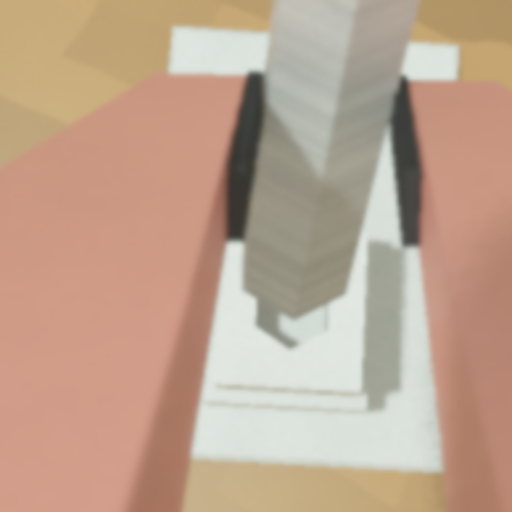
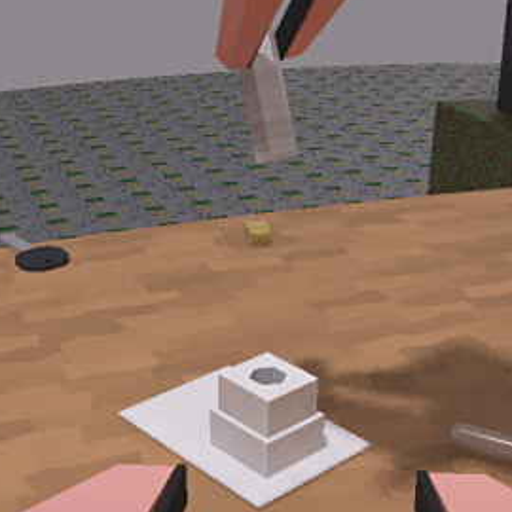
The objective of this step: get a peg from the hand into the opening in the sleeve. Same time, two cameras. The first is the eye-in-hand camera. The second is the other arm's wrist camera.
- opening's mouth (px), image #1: [292, 306]
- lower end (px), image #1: [293, 266]
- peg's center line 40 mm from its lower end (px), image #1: [336, 36]
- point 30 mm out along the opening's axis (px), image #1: [299, 282]
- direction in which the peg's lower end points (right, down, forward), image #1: [-0.11, 0.66, 0.74]
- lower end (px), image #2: [277, 160]
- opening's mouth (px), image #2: [267, 375]
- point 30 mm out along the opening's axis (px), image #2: [270, 291]
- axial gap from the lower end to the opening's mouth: 73.7 mm
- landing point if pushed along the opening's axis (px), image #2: [271, 382]
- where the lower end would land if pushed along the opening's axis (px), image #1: [277, 331]

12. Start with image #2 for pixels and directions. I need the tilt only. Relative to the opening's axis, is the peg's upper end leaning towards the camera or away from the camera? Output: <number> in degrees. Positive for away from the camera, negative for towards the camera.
17

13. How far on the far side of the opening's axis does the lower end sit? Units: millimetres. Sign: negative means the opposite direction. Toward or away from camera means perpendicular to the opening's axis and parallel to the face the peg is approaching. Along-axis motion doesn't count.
-4.1

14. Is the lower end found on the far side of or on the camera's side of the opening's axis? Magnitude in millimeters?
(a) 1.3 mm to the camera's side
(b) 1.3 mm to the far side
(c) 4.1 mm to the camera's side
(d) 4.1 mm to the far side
c

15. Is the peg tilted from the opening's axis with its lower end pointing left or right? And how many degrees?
right, 13°

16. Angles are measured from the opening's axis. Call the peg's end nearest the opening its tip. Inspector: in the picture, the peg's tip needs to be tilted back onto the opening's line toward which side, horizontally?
Left

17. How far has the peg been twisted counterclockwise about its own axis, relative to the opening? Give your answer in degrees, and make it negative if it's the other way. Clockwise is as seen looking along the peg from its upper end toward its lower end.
2

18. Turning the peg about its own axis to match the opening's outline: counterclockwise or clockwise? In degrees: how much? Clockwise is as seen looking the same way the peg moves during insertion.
clockwise, 2°

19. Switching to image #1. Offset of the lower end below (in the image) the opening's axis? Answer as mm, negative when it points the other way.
3.6

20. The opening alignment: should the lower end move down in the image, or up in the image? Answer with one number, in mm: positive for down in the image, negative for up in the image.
-3.6
